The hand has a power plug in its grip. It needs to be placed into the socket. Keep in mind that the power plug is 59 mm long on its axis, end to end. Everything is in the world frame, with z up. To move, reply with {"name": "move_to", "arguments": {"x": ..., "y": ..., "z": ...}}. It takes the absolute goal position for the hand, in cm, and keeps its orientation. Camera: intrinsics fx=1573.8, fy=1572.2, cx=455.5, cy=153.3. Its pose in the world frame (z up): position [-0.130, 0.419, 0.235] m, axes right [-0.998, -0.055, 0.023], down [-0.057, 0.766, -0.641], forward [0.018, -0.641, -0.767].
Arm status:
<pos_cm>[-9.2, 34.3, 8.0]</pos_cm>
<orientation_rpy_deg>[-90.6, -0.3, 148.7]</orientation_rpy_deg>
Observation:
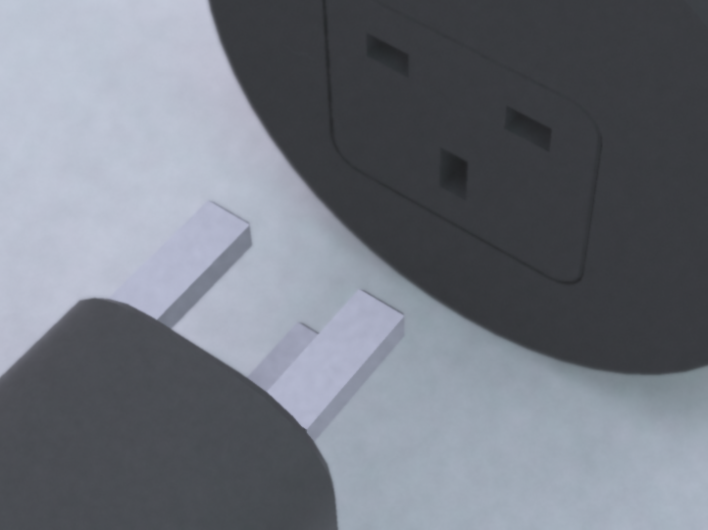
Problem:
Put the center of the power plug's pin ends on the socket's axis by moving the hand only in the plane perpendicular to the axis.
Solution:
{"name": "move_to", "arguments": {"x": -9.0, "y": 34.2, "z": 7.7}}

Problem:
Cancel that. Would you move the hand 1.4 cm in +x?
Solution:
{"name": "move_to", "arguments": {"x": -7.8, "y": 34.3, "z": 8.0}}

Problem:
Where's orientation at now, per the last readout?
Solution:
[-90.6, -0.3, 148.7]
